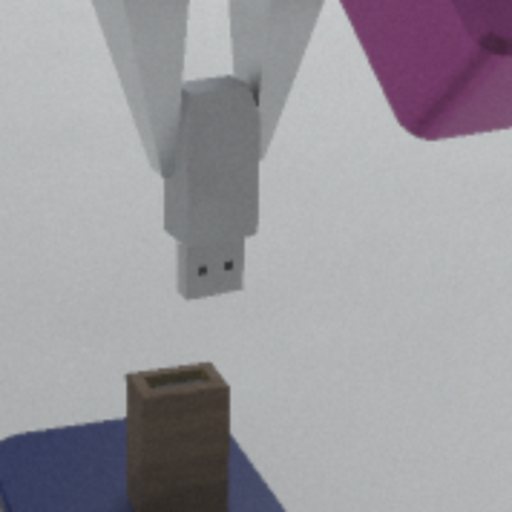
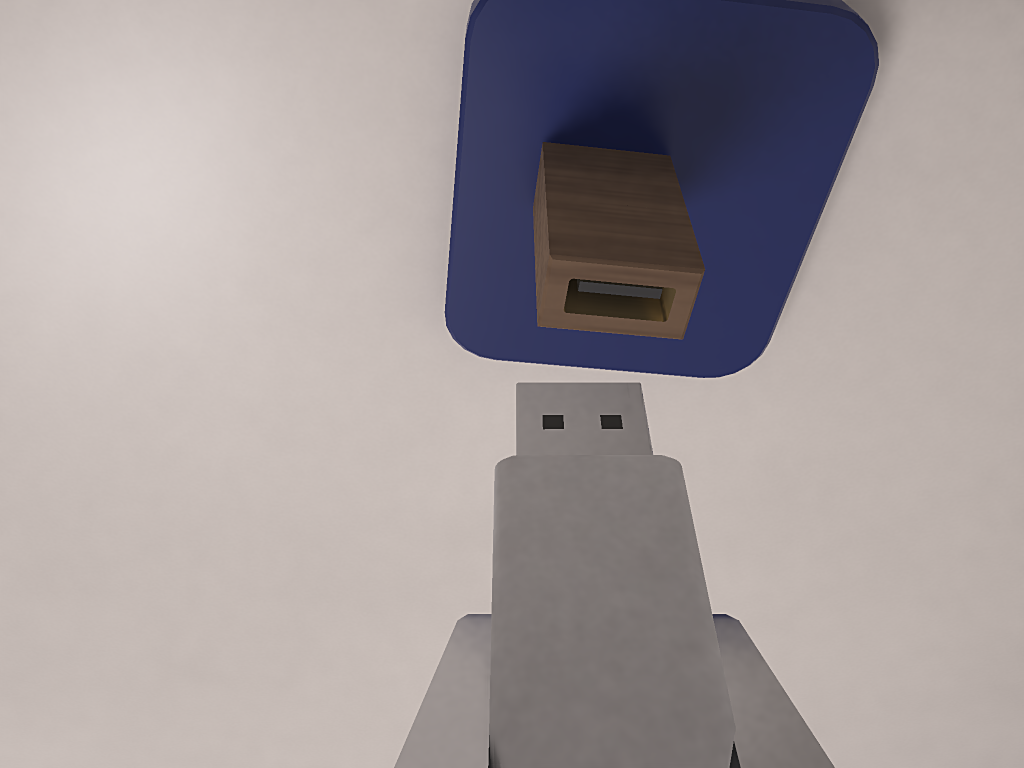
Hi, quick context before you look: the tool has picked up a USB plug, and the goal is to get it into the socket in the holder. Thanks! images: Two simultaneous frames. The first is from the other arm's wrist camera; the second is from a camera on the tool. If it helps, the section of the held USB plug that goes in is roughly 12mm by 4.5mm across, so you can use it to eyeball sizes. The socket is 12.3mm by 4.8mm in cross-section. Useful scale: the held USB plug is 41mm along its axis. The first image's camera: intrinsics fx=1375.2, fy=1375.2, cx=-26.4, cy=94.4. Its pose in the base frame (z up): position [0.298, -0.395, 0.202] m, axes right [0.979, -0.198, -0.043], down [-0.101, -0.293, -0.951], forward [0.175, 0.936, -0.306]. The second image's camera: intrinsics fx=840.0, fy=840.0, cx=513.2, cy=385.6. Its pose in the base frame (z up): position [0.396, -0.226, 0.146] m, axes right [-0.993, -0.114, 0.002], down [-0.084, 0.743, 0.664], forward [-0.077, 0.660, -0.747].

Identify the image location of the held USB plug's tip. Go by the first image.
(209, 291)
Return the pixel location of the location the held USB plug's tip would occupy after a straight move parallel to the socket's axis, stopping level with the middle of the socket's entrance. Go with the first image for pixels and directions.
(209, 376)
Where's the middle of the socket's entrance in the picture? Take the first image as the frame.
(177, 378)
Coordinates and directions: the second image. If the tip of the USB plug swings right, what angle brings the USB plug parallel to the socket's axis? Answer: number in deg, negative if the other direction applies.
0
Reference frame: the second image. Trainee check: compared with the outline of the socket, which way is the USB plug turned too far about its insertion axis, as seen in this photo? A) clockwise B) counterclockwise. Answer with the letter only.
B
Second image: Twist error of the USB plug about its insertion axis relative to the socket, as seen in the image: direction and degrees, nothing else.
counterclockwise 7°
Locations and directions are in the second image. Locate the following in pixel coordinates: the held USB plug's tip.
(577, 398)
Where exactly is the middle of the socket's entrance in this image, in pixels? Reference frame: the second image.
(619, 300)
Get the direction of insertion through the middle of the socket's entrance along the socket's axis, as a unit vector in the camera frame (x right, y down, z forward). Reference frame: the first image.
[0.04, 0.95, 0.31]
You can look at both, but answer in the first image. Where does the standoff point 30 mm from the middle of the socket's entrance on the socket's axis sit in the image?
(177, 235)
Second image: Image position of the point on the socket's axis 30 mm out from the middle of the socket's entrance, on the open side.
(652, 500)
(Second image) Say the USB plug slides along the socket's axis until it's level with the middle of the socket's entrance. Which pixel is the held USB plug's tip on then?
(568, 289)
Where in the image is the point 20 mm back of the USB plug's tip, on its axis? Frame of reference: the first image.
(210, 192)
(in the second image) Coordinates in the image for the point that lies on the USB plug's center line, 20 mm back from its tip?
(592, 567)
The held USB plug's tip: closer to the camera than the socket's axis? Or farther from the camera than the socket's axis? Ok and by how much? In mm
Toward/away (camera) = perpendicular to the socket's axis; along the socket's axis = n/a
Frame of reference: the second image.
2 mm closer
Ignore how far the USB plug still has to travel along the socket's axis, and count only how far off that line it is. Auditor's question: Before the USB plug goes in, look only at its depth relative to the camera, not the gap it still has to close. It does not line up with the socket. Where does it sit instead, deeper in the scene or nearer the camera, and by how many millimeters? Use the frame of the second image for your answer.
Nearer the camera, 2 mm
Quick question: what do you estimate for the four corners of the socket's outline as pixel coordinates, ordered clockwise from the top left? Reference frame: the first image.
(142, 377), (203, 368), (212, 380), (150, 389)
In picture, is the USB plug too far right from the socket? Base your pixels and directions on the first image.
Yes
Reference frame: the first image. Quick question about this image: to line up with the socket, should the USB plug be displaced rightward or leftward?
It should be displaced leftward.
